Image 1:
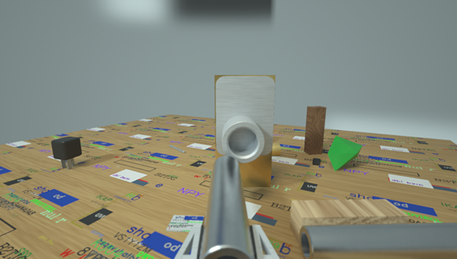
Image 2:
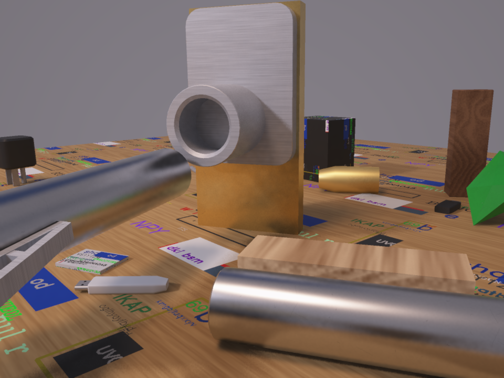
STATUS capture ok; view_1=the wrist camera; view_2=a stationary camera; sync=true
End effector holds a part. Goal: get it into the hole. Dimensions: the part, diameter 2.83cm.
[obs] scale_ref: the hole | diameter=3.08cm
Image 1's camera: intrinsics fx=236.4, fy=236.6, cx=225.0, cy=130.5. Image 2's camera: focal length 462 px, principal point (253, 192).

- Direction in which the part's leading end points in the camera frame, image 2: [0.33, -0.22, 0.92]
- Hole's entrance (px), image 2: (202, 126)
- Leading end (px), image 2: (168, 173)
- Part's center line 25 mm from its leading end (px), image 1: (226, 178)
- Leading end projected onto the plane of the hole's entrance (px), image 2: (175, 170)
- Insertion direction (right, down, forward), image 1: [0.00, -0.21, 0.98]
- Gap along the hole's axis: 8 mm
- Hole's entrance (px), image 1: (243, 142)
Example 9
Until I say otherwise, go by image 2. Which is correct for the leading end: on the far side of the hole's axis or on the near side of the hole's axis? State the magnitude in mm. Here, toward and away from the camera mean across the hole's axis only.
25 mm to the far side
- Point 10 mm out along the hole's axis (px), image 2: (193, 128)
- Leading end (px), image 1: (226, 168)
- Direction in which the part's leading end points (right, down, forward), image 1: [0.00, -0.21, 0.98]
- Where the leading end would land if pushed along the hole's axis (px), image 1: (226, 166)
